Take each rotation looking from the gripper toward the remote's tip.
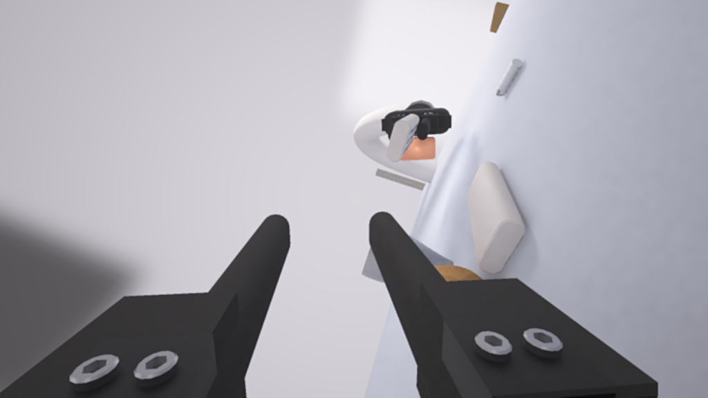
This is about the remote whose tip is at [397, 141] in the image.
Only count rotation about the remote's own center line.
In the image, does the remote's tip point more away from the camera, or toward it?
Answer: toward
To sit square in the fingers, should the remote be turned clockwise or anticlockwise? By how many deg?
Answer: clockwise, 19 degrees
